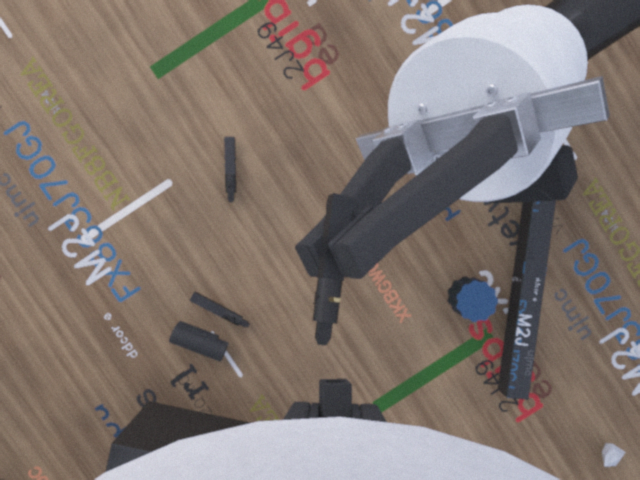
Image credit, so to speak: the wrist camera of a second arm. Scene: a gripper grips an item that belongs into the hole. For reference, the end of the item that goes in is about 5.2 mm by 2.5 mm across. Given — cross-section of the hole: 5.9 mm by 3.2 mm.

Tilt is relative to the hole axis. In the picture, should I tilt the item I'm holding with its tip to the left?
No
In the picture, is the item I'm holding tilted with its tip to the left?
Yes
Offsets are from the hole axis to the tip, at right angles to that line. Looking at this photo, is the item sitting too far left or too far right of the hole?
It's sitting too far left.
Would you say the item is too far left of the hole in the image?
Yes
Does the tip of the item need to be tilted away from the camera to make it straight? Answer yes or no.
yes
